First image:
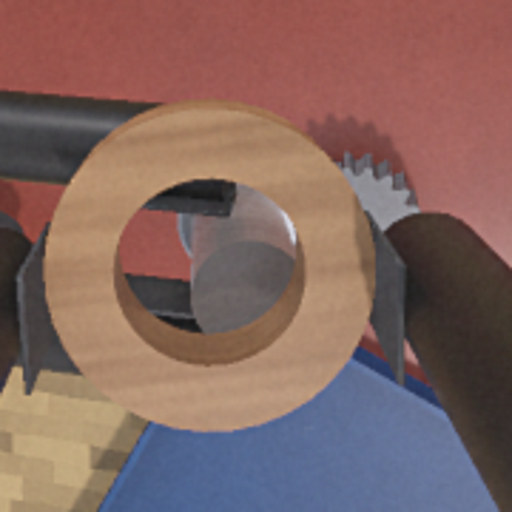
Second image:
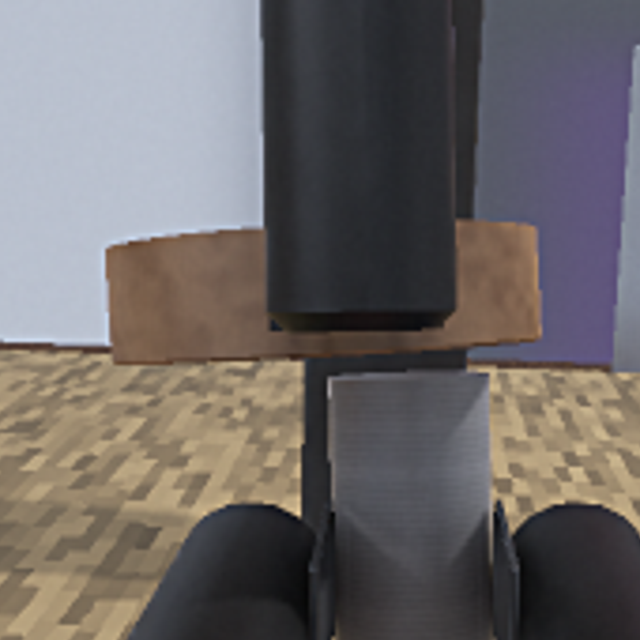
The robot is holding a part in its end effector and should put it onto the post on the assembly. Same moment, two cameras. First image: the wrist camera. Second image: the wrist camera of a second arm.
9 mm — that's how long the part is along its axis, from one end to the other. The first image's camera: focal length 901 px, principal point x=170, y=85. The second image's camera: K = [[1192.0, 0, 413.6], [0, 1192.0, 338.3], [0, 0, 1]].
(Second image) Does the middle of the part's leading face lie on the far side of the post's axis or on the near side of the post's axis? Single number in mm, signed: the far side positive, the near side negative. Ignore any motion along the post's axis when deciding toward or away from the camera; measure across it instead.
-5.2
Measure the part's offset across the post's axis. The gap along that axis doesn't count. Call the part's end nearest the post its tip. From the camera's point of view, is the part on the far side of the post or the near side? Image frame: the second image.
The near side
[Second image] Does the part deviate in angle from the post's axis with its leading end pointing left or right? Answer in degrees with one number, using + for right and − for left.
2
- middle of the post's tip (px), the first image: x=249, y=297
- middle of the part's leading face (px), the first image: x=207, y=248
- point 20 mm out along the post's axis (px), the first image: x=261, y=372
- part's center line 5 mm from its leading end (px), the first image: x=208, y=261
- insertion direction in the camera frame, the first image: [0.03, -0.13, 0.99]
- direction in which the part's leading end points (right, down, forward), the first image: [0.02, -0.11, 0.99]
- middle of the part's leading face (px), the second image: x=329, y=351
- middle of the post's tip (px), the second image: x=408, y=375
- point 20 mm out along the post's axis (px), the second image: x=402, y=148
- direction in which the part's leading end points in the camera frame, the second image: [0.05, 1.00, 0.01]
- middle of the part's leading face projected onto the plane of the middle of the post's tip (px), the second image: x=330, y=380
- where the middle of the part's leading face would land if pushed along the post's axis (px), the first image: x=207, y=242
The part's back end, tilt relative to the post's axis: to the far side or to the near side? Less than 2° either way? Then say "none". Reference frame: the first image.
none
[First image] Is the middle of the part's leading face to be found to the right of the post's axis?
no
